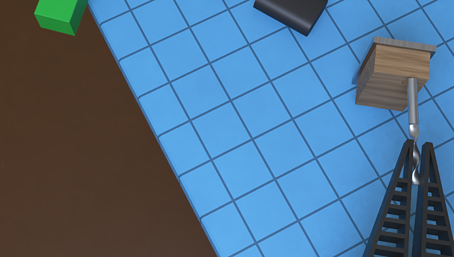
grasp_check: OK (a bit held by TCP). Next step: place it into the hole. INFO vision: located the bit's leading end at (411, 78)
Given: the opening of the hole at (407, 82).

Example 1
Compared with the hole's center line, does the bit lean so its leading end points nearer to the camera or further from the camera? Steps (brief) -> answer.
Leading end at (411, 78)
50 mm back along its center line: (414, 152)
If it were straight, that would be at (406, 150)
The difference has a component of 2.5 px further from the camera
At about 0.48 px/mm, that's 2.5 / 0.48 = 5.2 mm
Its tail end leans asin(5.2 / 50) = 6° that way, so its leading end points nearer to the camera
Final answer: Nearer

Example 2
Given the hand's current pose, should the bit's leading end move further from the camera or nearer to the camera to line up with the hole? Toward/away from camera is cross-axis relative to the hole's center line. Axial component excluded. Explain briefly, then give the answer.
Leading end at (411, 78), hole at (407, 82)
Gap along the axis ≈ 1.4 mm
Pushed straight in, it lands at (411, 76)
Its miss has a component of 6.5 px nearer to the camera
Scale that way ≈ 0.6 px/mm
Offset = 6.5 / 0.6 = 10.8 mm
Final answer: Further
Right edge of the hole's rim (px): (412, 83)
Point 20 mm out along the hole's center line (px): (404, 110)
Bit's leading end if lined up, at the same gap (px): (406, 84)
